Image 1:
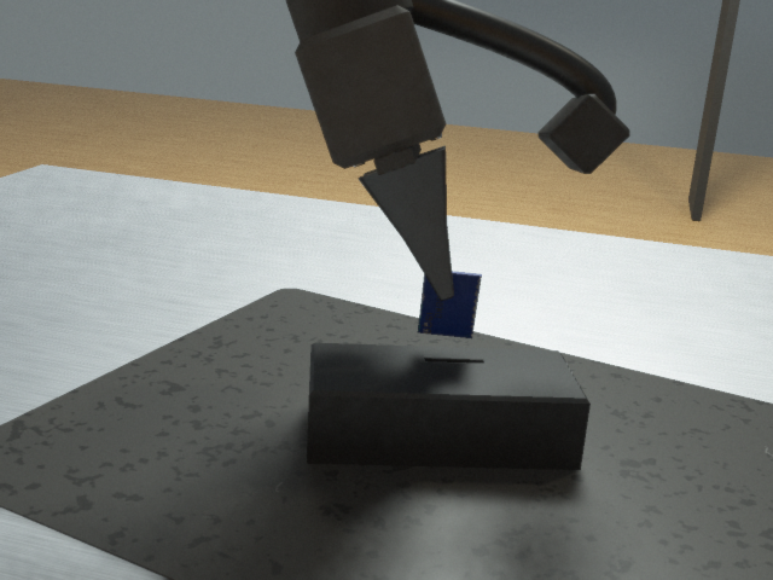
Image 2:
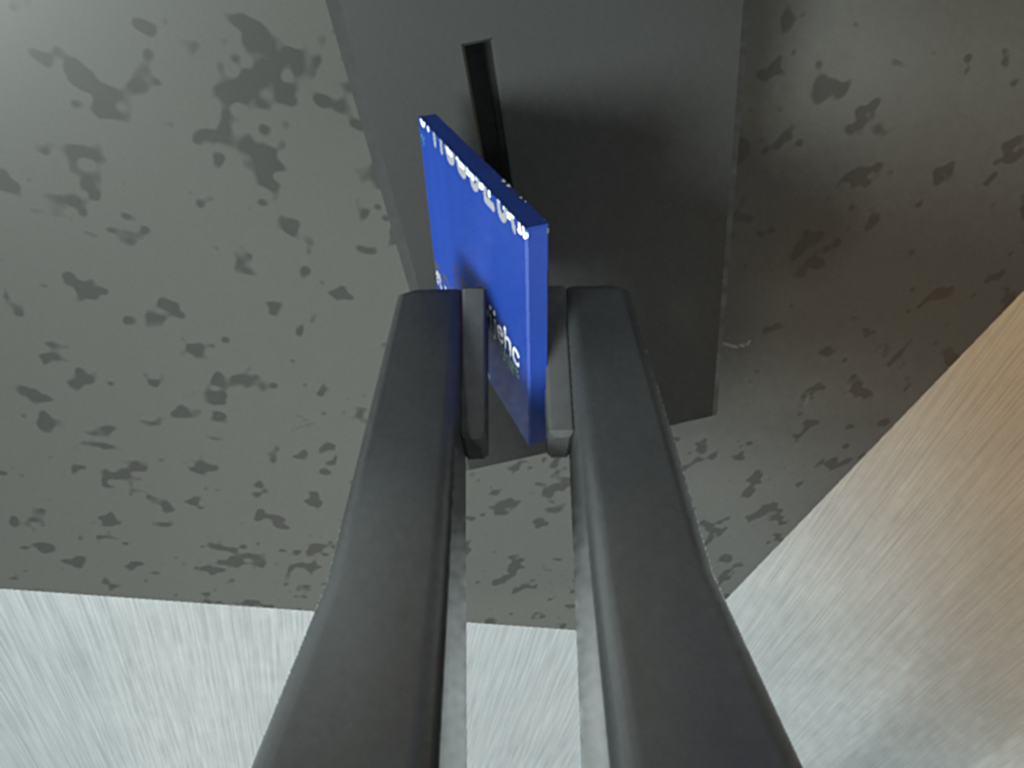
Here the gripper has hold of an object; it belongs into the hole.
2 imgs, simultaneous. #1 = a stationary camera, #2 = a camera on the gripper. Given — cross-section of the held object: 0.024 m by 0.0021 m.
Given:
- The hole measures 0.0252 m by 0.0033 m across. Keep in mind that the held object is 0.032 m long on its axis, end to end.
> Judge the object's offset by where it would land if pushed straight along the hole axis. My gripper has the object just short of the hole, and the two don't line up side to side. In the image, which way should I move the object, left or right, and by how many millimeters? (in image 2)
Right, 9.4 mm
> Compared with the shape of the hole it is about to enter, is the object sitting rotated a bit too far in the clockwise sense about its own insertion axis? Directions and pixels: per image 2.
Yes
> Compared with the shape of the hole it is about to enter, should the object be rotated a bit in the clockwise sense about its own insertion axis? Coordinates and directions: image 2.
No
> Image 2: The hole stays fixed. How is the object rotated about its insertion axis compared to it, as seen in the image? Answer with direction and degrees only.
clockwise 7.0 degrees
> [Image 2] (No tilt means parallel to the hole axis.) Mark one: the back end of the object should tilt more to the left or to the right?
left
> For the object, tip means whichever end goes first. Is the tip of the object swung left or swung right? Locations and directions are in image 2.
It's swung left.
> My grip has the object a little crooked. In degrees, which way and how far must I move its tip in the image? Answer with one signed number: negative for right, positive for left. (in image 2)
-12.6°
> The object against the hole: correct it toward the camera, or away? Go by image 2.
toward the camera
